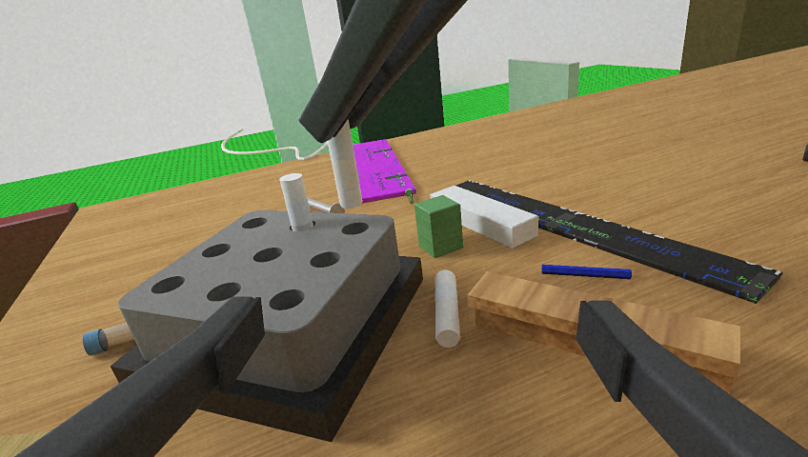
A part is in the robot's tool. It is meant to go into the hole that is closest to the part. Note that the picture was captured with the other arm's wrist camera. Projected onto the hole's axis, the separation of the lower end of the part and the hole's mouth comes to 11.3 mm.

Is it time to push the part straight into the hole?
Yes. It's lined up and straight, so push it straight in.
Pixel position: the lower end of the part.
(351, 204)
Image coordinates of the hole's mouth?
(355, 228)
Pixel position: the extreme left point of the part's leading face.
(341, 206)
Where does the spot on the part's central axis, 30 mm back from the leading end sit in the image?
(339, 137)
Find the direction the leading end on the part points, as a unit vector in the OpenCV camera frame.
[0.12, 0.89, 0.43]
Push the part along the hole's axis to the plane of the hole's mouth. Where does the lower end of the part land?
(355, 227)
